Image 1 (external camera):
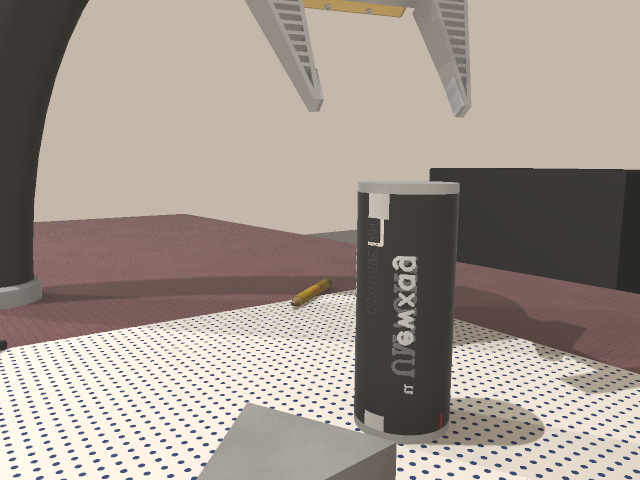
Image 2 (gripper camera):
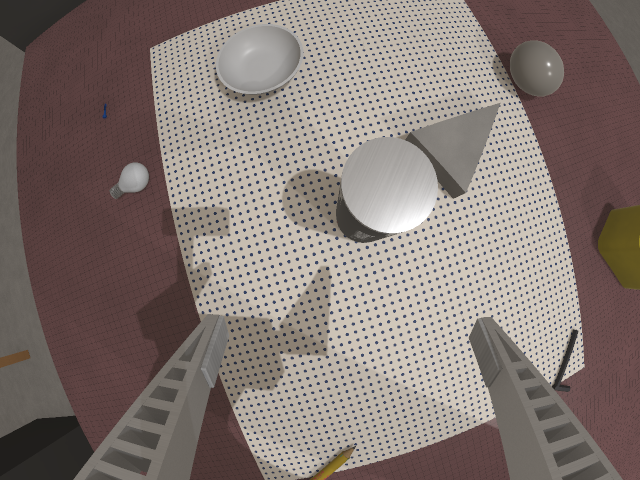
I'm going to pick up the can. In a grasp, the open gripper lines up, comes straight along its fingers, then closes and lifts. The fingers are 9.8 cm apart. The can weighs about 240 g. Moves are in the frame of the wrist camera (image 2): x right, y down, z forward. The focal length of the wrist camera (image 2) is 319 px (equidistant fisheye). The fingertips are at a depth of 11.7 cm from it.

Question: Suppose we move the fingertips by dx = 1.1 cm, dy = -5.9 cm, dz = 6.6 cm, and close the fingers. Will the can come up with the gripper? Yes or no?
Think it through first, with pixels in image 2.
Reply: Open fingertips: (275, 196) and (440, 201)
Their height above the table: 11.5 cm
Way in: clear.
The fingers overlap it by 2.6 cm from their tips.
Width at the pads: 5.2 cm
Once gripped, the pads press on it about 10° from head-on.
Weight: about 240 g
Center of mass: (373, 203)
The pads can hold that.
Answer: Yes
